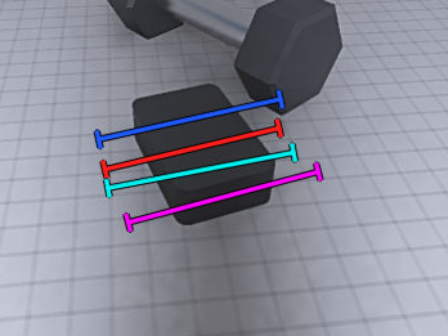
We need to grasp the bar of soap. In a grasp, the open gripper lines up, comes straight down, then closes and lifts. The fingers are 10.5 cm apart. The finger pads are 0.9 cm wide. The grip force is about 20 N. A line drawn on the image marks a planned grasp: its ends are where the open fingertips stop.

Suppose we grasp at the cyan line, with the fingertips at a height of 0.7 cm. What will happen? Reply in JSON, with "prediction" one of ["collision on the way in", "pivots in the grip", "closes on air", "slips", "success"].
{"prediction": "success"}
